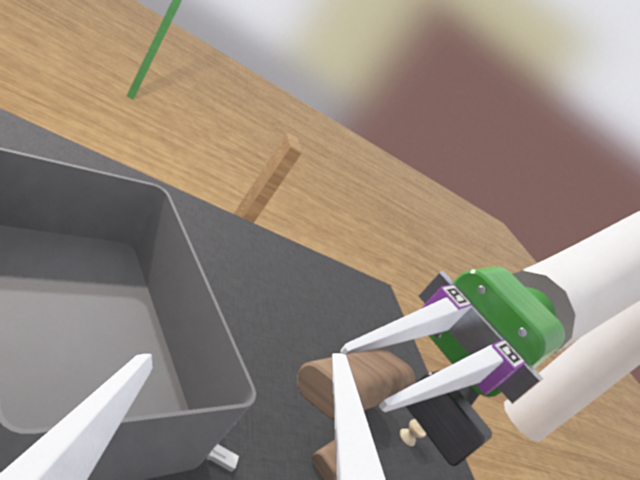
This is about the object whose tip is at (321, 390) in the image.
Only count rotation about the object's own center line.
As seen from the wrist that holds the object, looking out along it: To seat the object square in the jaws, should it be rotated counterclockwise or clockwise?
counterclockwise
